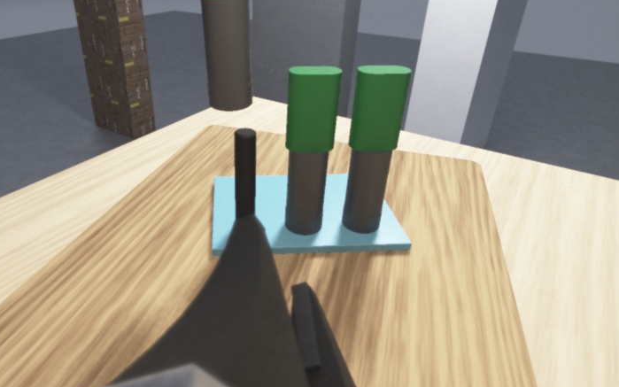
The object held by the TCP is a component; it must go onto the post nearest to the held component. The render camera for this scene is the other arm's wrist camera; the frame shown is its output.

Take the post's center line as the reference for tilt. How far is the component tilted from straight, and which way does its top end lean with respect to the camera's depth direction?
3 degrees, top end toward the camera
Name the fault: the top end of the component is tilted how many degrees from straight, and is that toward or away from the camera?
3 degrees toward the camera
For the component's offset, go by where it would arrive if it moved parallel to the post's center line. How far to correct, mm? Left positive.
-7.2 mm
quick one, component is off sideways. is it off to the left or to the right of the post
to the left
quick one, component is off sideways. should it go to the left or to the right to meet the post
to the right
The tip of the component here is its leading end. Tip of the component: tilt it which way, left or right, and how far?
2° to the left
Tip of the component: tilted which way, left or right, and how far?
2° to the right
